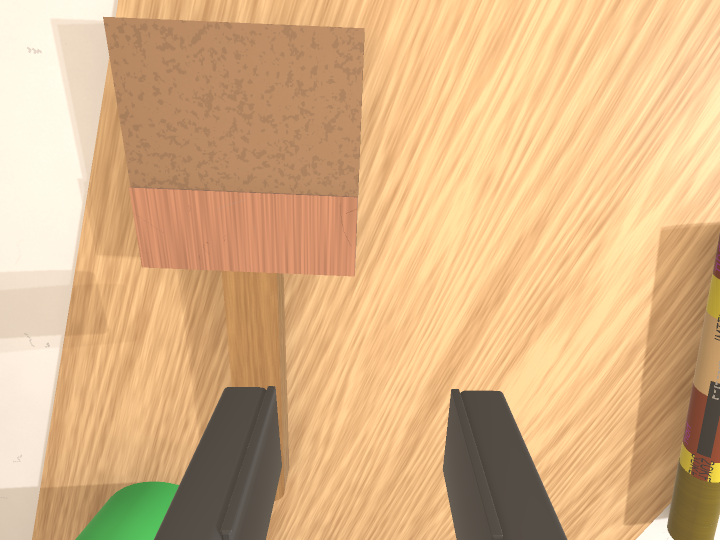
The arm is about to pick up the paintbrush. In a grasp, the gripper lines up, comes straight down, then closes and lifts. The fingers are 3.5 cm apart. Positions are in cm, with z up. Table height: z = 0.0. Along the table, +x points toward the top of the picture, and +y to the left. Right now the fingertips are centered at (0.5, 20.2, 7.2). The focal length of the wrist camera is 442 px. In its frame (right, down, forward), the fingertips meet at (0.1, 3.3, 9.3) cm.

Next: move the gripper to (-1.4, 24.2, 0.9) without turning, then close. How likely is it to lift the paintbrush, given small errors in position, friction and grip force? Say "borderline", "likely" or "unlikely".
likely

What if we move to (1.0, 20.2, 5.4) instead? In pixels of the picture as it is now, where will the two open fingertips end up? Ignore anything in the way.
(291, 360) and (436, 362)

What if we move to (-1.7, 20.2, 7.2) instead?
(288, 503) and (441, 506)
